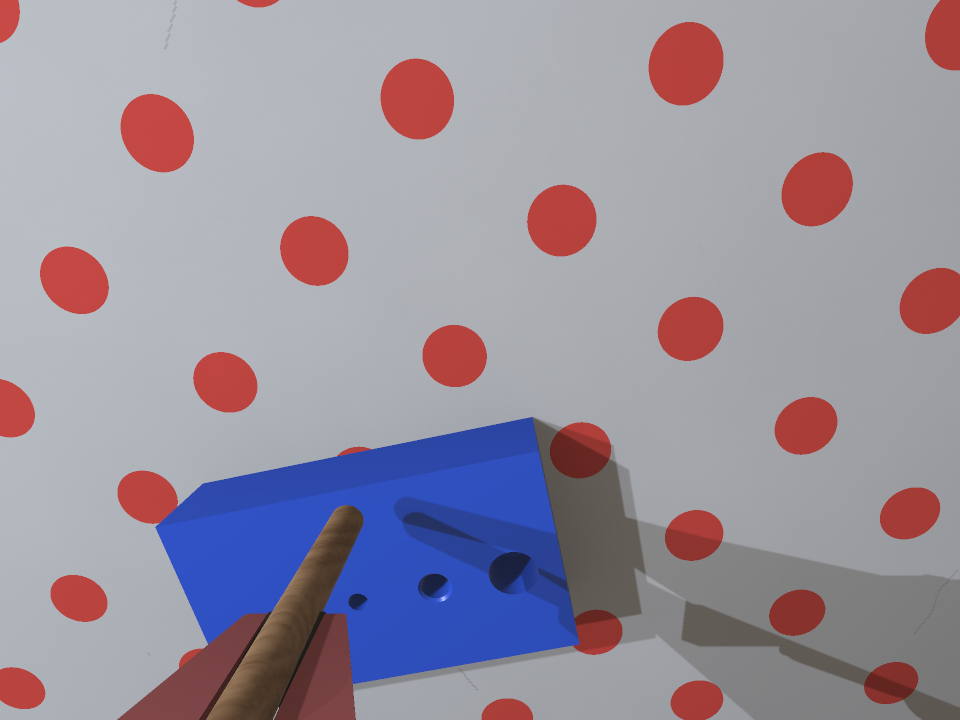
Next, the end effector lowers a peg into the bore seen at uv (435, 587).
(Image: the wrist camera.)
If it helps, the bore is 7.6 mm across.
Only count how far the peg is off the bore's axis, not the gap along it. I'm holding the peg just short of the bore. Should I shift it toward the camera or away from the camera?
I should shift it away from the camera.
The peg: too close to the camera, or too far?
Too close
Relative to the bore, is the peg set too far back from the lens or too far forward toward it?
Too far forward toward the lens, 20.8 mm.
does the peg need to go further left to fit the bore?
no
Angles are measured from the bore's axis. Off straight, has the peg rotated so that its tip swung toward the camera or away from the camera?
Away from the camera
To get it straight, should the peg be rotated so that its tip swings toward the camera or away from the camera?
Toward the camera
